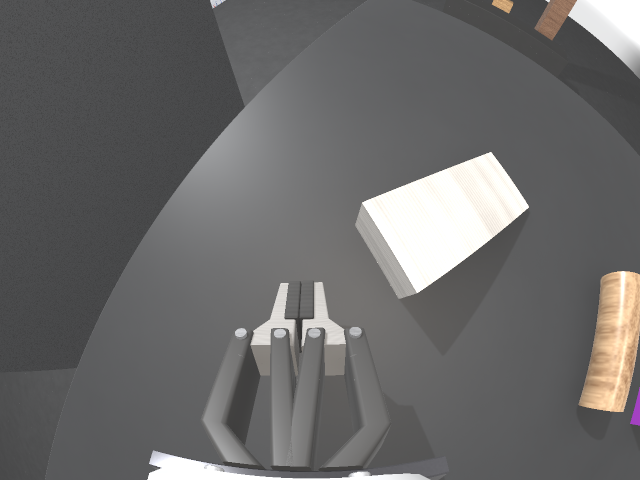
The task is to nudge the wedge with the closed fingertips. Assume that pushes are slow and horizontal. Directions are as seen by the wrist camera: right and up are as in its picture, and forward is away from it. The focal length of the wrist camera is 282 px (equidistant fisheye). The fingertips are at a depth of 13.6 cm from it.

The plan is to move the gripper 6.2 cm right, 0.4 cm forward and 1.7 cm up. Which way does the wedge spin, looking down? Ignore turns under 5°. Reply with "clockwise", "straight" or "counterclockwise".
counterclockwise

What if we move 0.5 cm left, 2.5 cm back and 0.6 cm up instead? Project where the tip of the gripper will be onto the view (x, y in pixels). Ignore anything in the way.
(287, 297)

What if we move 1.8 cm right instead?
(339, 299)
